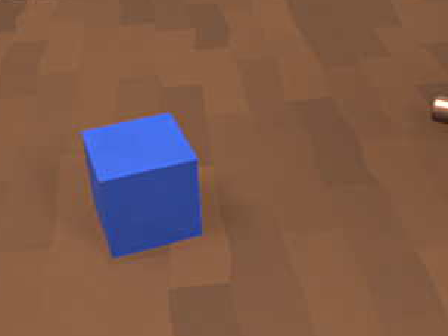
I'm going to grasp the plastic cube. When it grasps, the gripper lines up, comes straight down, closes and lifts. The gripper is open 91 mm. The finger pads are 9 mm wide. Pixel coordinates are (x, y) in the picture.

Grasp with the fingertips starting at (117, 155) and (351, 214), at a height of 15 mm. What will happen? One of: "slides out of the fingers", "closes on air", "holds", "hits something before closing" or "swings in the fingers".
slides out of the fingers
